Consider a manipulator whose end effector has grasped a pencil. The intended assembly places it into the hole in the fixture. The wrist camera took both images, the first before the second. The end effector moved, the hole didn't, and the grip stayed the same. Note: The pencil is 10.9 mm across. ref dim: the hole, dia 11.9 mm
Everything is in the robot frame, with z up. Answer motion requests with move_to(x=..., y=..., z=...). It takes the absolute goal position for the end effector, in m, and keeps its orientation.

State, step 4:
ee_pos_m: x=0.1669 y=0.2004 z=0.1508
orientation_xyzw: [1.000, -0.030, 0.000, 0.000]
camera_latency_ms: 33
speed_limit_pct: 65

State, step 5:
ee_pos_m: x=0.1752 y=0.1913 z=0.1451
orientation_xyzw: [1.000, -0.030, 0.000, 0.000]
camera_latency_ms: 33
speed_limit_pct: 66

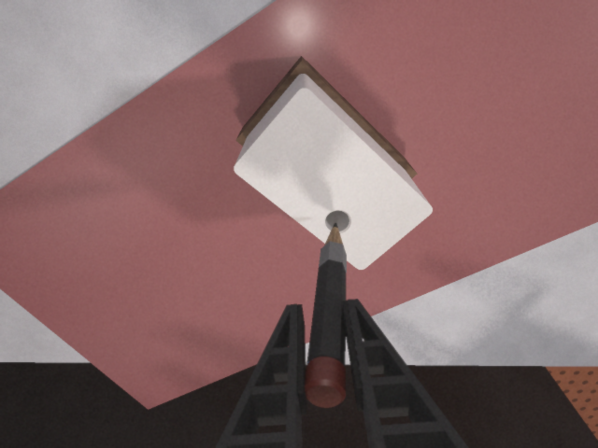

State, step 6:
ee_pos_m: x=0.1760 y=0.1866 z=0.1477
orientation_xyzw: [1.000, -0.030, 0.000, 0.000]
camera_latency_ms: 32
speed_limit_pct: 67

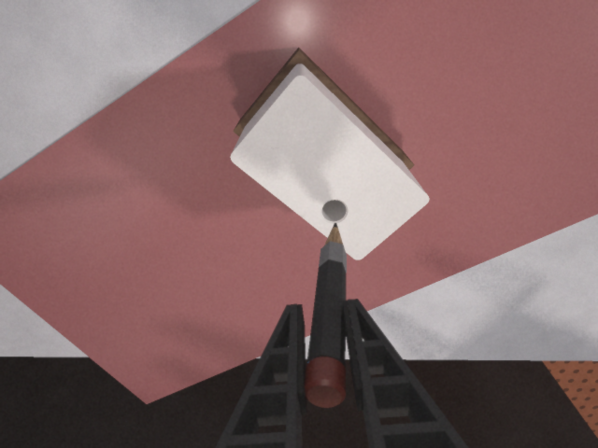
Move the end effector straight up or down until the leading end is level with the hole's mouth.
move_to(x=0.1760, y=0.1866, z=0.1372)
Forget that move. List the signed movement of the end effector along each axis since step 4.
x=0.0091 y=-0.0138 z=-0.0031
